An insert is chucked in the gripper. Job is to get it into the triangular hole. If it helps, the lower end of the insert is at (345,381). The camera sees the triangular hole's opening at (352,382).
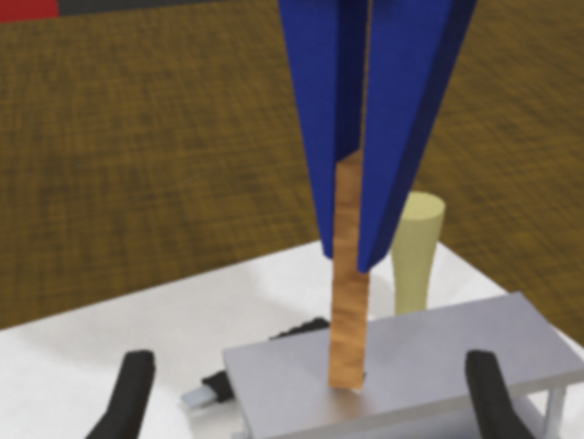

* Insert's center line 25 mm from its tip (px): (349,308)
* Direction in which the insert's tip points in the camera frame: [-0.02, 0.79, 0.61]
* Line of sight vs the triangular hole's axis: 52°

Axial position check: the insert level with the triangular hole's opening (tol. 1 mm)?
Yes
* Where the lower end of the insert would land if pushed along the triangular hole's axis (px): (345,383)

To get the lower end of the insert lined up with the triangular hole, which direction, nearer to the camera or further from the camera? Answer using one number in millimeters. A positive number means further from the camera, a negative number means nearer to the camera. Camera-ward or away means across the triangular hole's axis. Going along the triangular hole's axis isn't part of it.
0.6

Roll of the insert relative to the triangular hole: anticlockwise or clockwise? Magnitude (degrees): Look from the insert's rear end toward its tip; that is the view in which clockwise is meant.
36° anticlockwise

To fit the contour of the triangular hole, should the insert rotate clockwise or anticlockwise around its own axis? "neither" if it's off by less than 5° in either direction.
Clockwise

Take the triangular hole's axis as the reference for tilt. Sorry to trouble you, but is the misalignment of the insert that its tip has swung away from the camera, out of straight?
Yes
